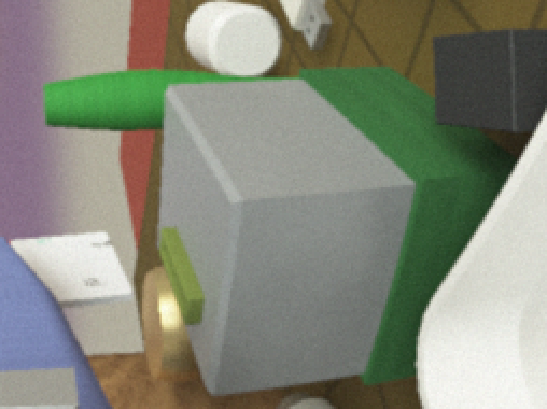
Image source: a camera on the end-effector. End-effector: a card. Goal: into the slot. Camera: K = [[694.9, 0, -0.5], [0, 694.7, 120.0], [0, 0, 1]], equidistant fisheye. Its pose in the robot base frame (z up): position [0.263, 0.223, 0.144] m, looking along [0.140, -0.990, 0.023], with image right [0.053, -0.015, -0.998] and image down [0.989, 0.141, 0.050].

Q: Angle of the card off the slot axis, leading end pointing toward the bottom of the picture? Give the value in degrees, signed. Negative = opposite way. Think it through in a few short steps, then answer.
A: Leading end at [118, 264]
10 mm back along its center line: [75, 268]
If it were straight, that would be at [75, 267]
The difference has a component of 1.9 px toward the bottom of the picture
At about 4.39 px/mm, that's 1.9 / 4.39 = 0.4 mm
Its rear end leans asin(0.4 / 10) = 2° that way, so its leading end points toward the top of the picture
Answer: -2

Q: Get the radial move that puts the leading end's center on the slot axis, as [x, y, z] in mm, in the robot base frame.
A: [3.8, -1.4, 0.0]

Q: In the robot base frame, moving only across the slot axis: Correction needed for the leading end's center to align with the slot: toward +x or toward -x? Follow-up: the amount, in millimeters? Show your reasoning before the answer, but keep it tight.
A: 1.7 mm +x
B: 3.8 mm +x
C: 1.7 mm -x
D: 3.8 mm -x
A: Move toward the bottom of the picture ≈ 3.1 mm, along [0.93, 0.36, 0.00]
Move away from the viewer ≈ 2.6 mm, along [0.36, -0.93, 0.00]
x: 3.1 × 0.93 + 2.6 × 0.36 = 3.8 mm
Answer: B

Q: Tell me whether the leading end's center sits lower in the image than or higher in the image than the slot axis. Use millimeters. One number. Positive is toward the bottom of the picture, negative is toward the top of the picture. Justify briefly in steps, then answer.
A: Leading end at [118, 264], slot at [171, 273]
Gap along the axis ≈ 12.8 mm
Pushed straight in, it lands at [173, 260]
Its miss has a component of 13.3 px toward the top of the picture
Scale that way ≈ 4.29 px/mm
Offset = 13.3 / 4.29 = 3.1 mm
Answer: -3.1

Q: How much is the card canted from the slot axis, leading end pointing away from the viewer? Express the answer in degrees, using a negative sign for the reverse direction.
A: +6

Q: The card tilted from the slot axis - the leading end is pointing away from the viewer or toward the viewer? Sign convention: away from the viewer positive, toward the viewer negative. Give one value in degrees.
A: +6

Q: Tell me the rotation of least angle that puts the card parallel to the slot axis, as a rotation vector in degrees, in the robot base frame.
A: [7, 0, 0]

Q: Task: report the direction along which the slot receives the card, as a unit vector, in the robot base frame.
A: [0.00, 0.00, -1.00]

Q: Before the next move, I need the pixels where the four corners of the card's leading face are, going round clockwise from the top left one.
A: [106, 232], [133, 292], [132, 300], [105, 239]

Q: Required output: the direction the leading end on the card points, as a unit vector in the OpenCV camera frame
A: [0.99, -0.07, 0.10]

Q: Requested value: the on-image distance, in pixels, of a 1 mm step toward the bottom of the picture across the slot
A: 4.3

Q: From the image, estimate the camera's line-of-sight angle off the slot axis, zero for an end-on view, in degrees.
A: 78
